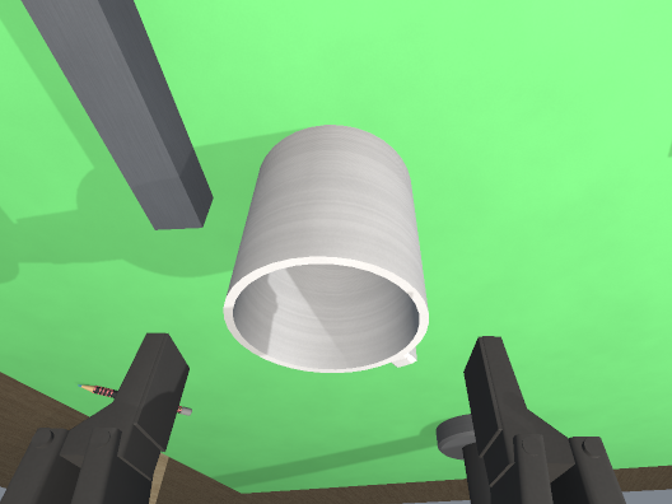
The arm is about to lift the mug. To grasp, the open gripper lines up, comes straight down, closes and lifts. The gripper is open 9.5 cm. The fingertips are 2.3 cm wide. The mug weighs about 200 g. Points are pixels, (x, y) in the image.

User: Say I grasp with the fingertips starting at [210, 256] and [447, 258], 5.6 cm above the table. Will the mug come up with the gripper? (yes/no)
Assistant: yes
